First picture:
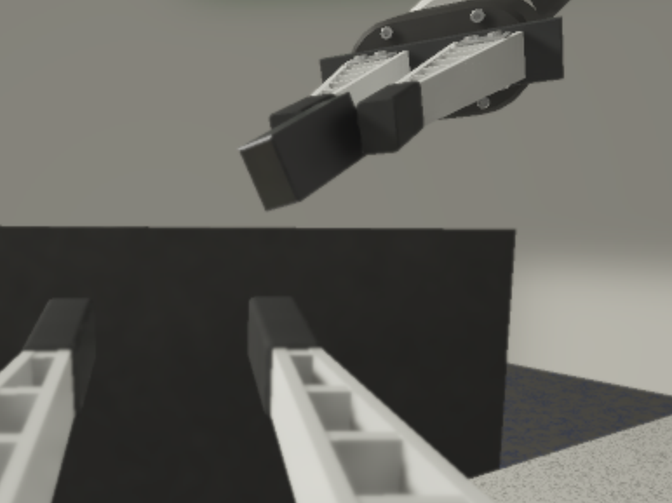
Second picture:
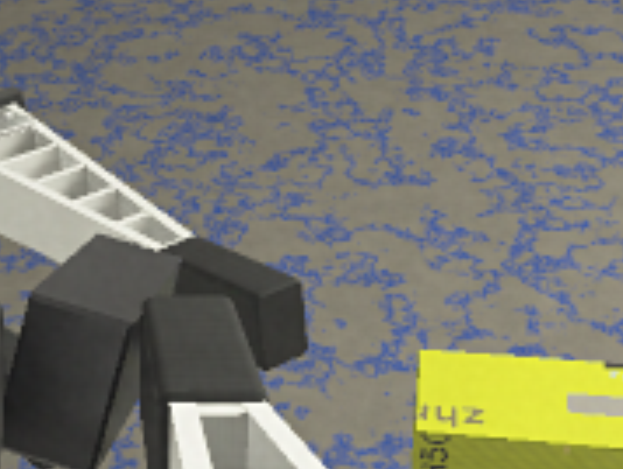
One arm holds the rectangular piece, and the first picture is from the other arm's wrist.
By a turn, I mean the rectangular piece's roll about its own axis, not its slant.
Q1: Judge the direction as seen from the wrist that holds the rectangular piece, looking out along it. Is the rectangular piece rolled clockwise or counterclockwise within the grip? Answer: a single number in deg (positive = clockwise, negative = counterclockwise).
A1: 15
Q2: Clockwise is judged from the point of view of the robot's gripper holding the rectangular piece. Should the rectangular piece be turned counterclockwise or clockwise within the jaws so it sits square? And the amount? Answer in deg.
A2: Counterclockwise, 15°
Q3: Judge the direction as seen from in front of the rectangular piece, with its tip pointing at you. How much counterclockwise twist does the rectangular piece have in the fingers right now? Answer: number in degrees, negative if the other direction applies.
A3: 15
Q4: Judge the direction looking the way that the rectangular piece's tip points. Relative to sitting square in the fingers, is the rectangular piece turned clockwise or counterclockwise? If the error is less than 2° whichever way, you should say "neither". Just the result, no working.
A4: Clockwise
